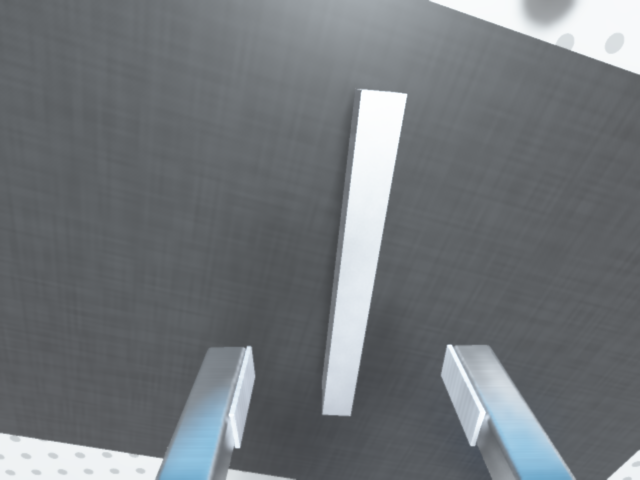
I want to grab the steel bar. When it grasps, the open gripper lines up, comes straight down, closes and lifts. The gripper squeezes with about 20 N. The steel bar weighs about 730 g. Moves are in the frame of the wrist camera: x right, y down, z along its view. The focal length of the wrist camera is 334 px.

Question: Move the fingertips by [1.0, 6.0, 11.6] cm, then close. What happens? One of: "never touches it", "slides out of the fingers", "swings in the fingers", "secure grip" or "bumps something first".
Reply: swings in the fingers

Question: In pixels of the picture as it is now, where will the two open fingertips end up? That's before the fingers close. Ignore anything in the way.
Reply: [300, 386] and [395, 385]

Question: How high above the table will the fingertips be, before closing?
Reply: 0.7 cm

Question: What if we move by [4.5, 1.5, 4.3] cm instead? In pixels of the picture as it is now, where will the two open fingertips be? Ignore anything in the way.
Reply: [364, 360] and [503, 358]

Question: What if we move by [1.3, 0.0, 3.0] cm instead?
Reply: [297, 336] and [448, 335]

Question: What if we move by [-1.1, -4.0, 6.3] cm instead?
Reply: [257, 245] and [380, 244]

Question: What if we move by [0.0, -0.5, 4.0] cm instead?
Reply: [270, 319] and [412, 318]

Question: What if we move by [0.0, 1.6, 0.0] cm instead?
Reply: [253, 406] and [443, 404]

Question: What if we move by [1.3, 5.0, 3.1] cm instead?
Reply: [297, 447] and [448, 446]

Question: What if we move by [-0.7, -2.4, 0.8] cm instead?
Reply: [239, 291] and [417, 289]

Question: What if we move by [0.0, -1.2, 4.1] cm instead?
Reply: [270, 304] and [411, 303]
